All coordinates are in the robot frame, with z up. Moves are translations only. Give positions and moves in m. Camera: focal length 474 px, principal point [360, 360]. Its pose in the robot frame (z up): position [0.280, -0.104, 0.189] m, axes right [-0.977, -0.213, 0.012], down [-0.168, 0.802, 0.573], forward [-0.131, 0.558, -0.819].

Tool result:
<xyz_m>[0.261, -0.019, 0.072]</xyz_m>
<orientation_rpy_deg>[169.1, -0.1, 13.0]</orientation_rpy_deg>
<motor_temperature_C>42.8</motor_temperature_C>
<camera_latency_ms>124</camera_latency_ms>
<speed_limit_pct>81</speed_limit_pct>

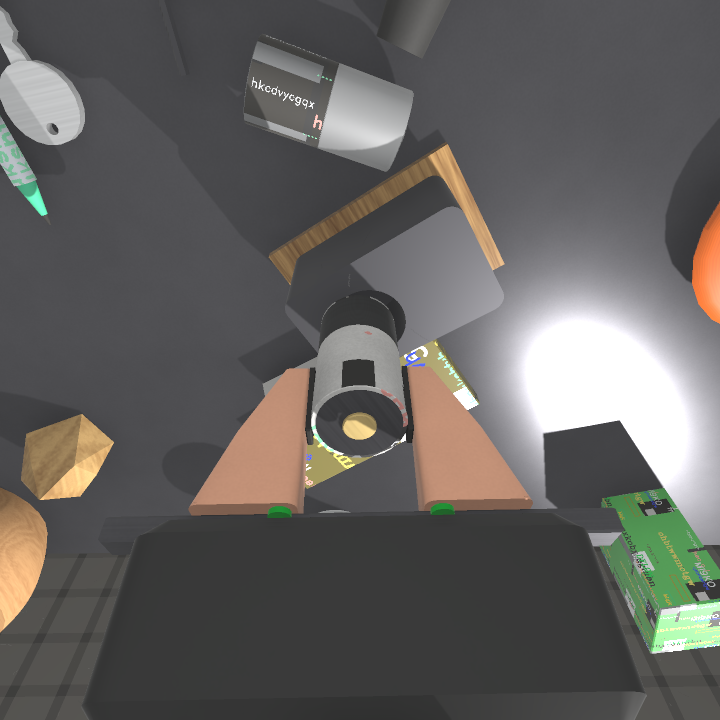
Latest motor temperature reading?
42.8 C
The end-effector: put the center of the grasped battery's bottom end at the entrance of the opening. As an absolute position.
[0.257, -0.019, 0.069]
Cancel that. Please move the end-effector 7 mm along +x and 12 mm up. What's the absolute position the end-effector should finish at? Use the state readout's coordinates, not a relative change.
[0.268, -0.019, 0.084]
